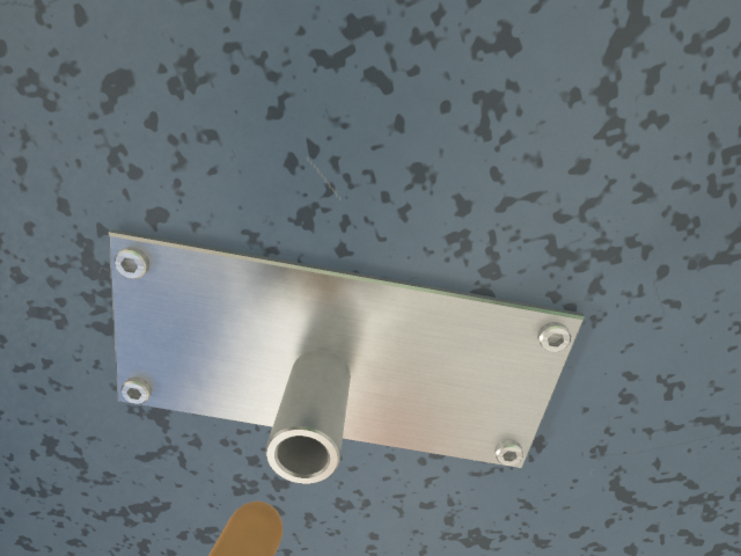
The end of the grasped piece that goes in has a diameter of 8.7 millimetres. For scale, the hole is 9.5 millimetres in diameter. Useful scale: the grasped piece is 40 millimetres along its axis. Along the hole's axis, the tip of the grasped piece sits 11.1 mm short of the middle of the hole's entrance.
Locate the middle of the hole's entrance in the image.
(302, 457)
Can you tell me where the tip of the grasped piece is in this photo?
(265, 509)
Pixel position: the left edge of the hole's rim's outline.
(277, 451)
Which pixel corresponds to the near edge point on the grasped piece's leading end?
(267, 501)
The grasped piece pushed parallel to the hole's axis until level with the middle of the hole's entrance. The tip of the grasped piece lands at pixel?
(280, 457)
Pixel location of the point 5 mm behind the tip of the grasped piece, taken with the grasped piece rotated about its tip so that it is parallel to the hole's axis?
(258, 536)
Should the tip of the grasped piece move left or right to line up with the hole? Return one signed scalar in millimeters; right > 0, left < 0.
3.9
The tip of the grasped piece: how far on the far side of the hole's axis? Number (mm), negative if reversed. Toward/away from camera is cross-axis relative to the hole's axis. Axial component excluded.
1.3
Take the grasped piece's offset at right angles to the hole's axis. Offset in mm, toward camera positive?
-1.3 mm
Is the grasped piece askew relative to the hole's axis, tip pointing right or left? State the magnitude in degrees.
10° right
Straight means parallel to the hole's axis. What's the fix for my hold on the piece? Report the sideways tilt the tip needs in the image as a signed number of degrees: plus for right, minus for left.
-10°
